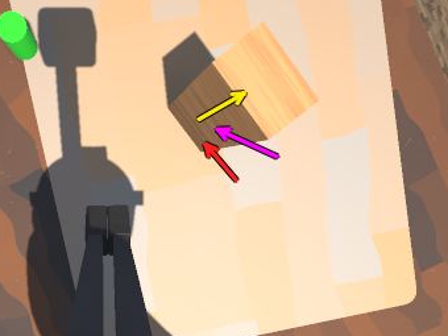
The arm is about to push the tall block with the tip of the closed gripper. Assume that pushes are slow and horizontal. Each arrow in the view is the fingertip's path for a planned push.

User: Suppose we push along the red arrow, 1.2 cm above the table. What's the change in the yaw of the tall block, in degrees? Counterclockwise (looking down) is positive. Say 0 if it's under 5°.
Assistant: -17
